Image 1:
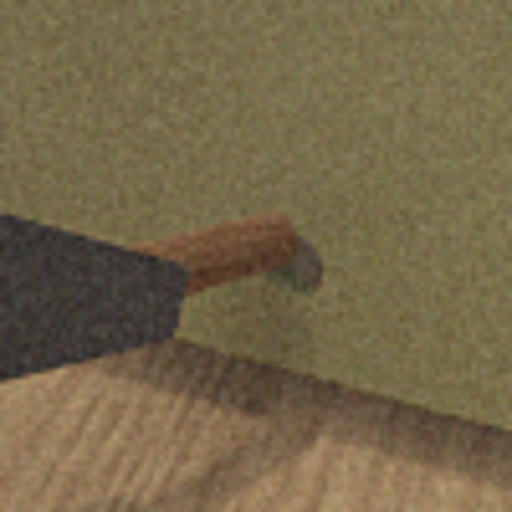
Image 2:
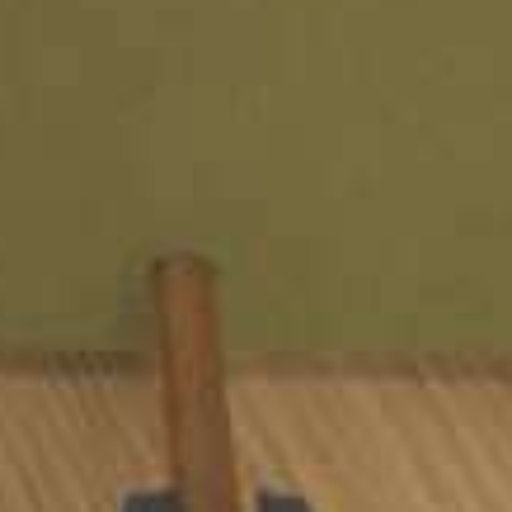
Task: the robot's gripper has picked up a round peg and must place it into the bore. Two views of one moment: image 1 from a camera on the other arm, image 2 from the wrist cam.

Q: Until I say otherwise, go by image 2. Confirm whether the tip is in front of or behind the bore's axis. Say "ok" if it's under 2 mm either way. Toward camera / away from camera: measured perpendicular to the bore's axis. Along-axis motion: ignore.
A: in front
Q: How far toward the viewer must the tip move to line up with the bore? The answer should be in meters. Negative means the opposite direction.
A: -0.005
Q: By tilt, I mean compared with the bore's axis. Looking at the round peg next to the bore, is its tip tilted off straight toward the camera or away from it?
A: Its tip is tilted off away from the camera.
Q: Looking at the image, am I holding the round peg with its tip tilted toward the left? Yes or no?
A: Yes
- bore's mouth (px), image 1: (293, 267)
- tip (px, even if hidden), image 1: (274, 239)
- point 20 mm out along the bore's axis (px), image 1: (202, 302)
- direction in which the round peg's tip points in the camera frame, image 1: [0.52, -0.17, 0.83]
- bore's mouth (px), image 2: (182, 275)
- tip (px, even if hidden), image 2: (182, 279)
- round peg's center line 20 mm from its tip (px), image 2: (194, 392)
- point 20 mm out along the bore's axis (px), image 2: (178, 396)
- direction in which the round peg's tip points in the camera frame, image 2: [-0.03, -0.66, 0.75]
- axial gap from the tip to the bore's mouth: 0.006 m
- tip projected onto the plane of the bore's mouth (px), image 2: (184, 247)
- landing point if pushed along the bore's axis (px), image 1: (298, 230)
